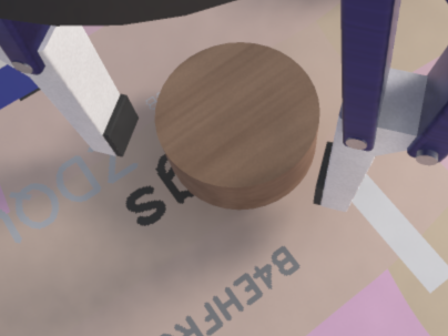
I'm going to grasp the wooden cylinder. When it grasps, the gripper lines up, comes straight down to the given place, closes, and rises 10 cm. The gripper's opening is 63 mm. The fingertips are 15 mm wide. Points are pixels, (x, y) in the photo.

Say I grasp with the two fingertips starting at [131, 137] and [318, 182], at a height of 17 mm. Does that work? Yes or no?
Yes
